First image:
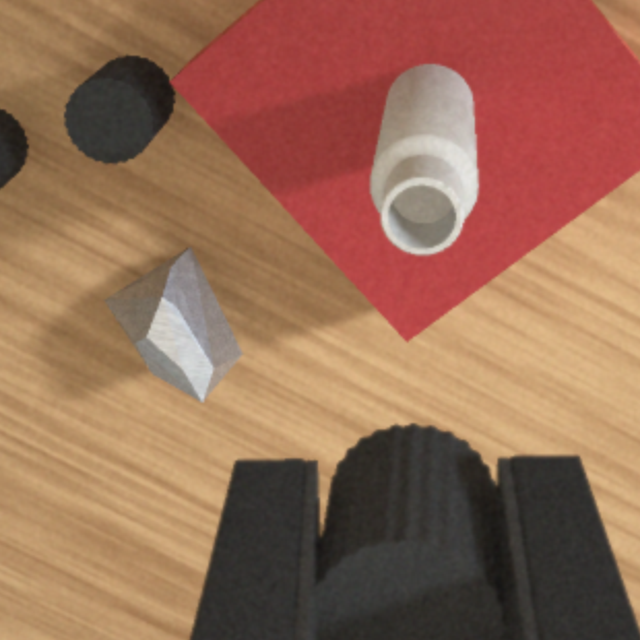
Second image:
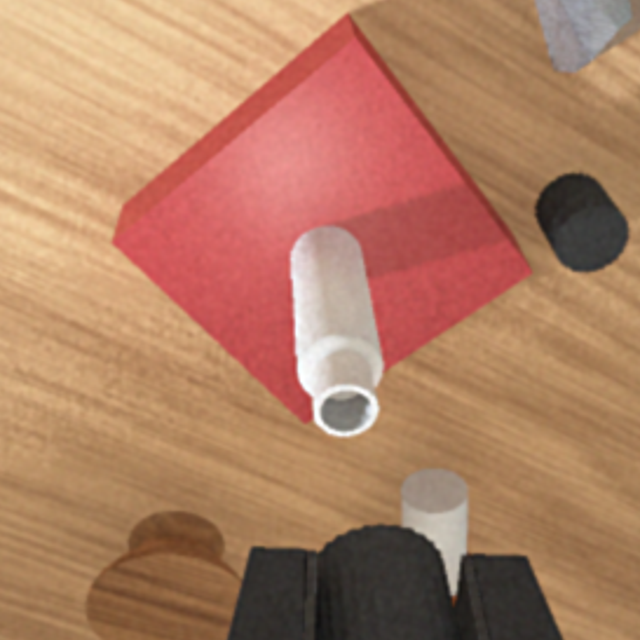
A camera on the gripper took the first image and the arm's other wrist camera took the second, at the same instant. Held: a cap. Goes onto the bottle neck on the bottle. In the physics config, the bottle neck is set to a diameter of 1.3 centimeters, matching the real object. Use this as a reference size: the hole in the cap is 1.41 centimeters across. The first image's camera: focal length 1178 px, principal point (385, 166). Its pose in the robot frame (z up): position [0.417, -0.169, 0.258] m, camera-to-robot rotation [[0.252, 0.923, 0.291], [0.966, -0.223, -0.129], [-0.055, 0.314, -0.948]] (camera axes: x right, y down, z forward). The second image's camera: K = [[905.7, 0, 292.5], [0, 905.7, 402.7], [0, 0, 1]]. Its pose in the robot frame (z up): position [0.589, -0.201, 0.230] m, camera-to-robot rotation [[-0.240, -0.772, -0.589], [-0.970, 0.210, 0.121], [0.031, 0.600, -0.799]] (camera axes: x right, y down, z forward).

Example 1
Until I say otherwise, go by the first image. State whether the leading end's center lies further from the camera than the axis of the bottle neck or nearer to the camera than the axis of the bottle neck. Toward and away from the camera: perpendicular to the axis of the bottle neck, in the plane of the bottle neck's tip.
further

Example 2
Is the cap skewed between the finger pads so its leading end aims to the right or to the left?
right

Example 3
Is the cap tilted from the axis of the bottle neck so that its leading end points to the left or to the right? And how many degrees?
0°

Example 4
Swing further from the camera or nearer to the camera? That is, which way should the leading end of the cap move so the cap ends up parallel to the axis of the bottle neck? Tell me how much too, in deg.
0°

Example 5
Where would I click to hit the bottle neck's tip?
(421, 217)

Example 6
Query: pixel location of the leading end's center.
(413, 496)

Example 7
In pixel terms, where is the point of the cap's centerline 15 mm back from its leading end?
(408, 582)

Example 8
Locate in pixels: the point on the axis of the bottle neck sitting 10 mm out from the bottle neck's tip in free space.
(420, 241)

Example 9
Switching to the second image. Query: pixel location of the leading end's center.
(376, 572)

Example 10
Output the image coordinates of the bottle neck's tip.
(346, 411)

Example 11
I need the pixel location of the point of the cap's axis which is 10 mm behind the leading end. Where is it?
(384, 628)

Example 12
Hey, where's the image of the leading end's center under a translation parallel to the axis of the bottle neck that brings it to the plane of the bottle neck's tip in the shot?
(346, 355)

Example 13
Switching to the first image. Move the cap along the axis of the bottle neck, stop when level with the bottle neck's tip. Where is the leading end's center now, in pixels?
(424, 295)

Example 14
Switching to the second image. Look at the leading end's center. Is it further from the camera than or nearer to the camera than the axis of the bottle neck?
nearer

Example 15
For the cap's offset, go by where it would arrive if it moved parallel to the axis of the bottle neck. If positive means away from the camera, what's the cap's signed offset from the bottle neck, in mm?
-13.3 mm

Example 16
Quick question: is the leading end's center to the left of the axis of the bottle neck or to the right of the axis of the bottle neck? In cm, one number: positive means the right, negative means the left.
0.15
